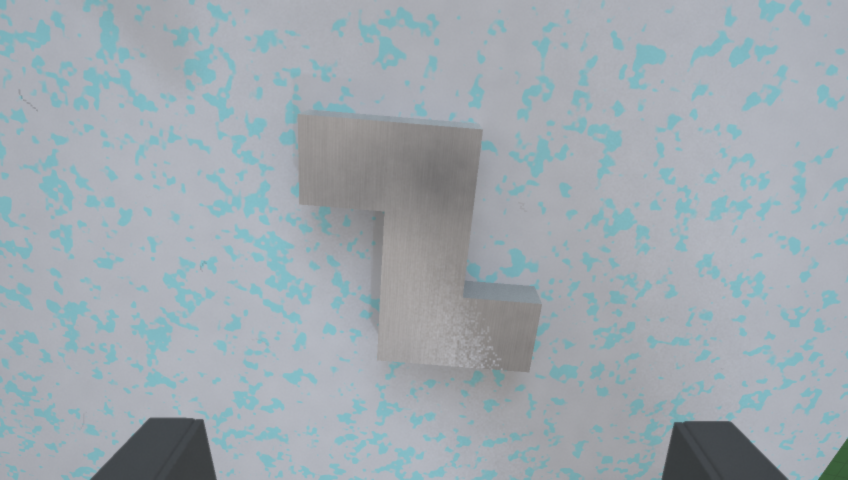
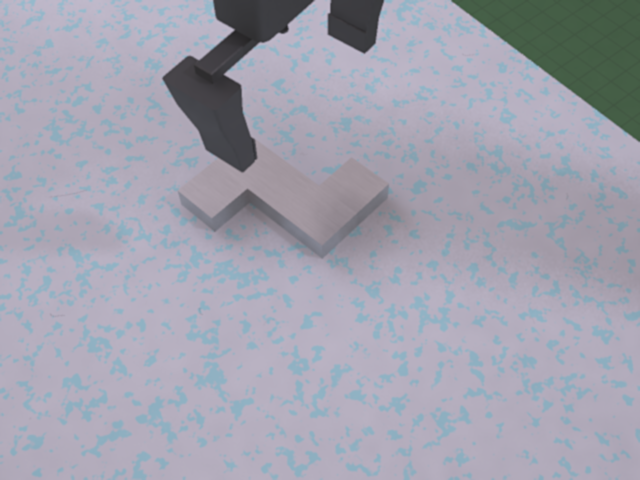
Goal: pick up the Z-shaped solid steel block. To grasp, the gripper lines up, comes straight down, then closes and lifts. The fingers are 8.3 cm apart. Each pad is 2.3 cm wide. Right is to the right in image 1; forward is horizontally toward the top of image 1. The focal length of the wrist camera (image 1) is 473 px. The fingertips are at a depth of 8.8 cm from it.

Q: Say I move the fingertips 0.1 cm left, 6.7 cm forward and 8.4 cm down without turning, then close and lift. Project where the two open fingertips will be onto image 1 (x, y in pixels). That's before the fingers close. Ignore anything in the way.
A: (295, 74) and (571, 71)

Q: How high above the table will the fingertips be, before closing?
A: 0.9 cm

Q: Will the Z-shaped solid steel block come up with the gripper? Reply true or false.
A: false

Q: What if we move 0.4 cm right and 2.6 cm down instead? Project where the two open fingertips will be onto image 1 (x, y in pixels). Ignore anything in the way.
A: (280, 380) and (631, 382)

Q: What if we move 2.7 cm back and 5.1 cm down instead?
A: (300, 399) and (571, 401)
